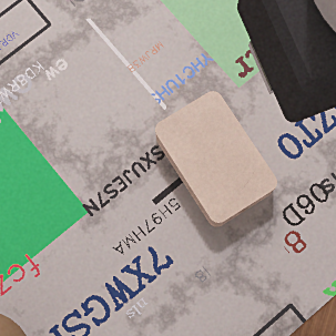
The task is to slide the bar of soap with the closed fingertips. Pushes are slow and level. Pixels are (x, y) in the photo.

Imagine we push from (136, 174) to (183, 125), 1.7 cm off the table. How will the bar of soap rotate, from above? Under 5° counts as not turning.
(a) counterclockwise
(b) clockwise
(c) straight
b
